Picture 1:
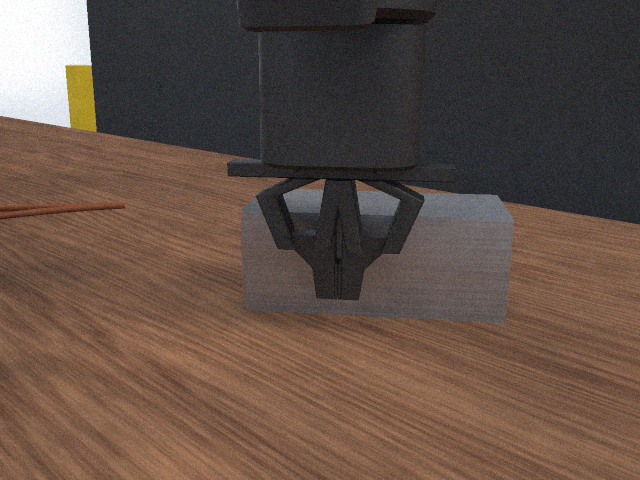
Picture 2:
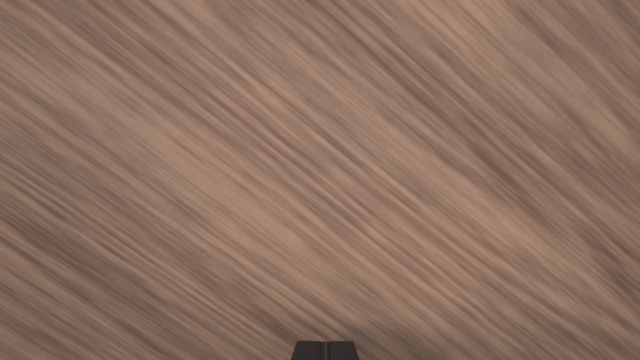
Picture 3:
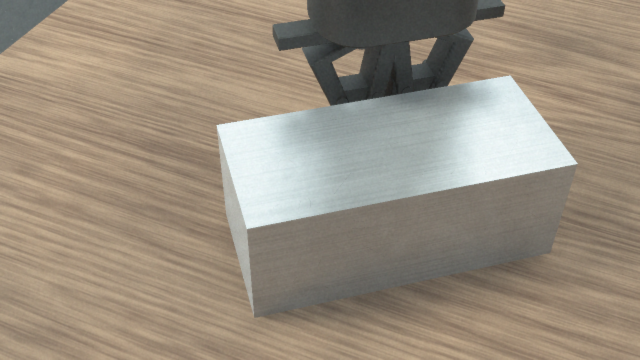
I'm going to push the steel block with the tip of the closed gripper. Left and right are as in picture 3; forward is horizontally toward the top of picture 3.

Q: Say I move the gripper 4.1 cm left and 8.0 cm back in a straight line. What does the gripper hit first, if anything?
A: The steel block
